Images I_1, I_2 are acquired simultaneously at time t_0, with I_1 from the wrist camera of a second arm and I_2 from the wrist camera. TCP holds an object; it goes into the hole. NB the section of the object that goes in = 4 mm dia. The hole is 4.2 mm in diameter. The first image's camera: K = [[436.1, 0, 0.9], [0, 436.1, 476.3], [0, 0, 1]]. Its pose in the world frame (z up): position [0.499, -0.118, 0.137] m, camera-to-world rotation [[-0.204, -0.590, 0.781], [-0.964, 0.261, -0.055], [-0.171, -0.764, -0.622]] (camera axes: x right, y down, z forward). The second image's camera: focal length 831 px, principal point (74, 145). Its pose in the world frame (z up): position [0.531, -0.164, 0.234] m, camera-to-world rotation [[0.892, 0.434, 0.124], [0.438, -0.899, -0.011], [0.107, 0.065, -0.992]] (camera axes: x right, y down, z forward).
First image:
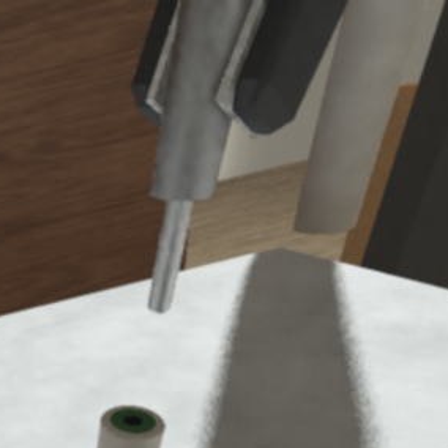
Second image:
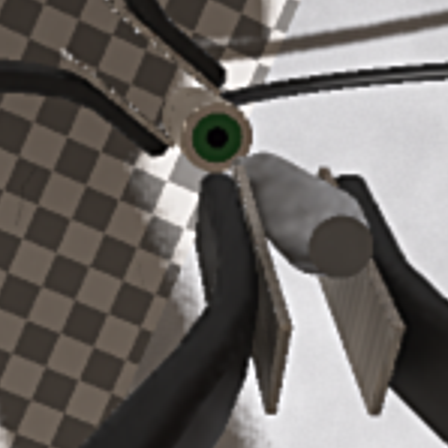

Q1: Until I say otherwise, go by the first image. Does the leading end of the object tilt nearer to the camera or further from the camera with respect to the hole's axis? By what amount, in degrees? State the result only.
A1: 4° further
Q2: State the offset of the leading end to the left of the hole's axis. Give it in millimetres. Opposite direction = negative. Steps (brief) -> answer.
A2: Leading end at (158, 310), hole at (132, 420)
Gap along the axis ≈ 23.1 mm
Pushed straight in, it lands at (137, 418)
Its miss has a component of 3.9 px to the right
Scale that way ≈ 4.86 px/mm
Offset = 3.9 / 4.86 = 0.8 mm
Answer: -0.8
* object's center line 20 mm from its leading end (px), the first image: (184, 177)
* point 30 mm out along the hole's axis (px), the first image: (160, 270)
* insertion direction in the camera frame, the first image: [0.04, 0.76, 0.65]
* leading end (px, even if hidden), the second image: (241, 168)
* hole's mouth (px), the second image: (217, 137)
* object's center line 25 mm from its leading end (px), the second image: (274, 193)
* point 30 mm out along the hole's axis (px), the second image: (252, 167)
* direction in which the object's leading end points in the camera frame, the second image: [0.03, -0.10, 0.99]
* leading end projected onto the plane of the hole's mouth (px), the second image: (216, 145)
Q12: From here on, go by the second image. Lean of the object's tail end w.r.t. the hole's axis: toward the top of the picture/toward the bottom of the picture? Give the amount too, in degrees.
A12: 3° up
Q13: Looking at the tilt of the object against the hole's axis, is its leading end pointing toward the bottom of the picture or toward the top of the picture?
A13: down
